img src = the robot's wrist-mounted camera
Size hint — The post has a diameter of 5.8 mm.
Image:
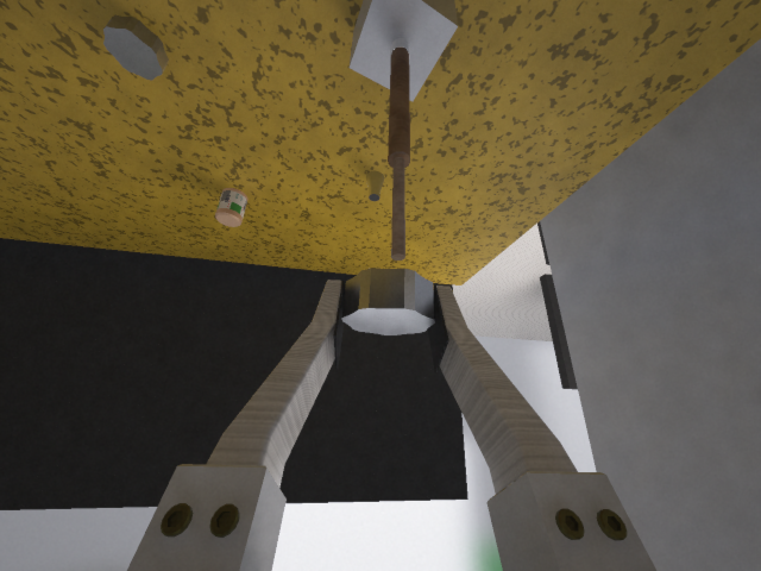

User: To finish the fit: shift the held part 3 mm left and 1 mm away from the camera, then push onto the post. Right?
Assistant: No. That move goes the wrong way. Tilt the held part's back end 2° away from the camera, pivoting on its leading end. Shift the held part 3 mm right and 1 mm away from the camera. Then slide it straight on.
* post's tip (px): (398, 257)
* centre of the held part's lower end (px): (389, 287)
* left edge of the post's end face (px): (391, 257)
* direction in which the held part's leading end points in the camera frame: [0.04, -0.91, 0.42]
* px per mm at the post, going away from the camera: 1.1
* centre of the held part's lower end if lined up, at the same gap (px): (398, 288)
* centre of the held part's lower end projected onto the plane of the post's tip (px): (390, 256)
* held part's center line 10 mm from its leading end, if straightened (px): (388, 311)
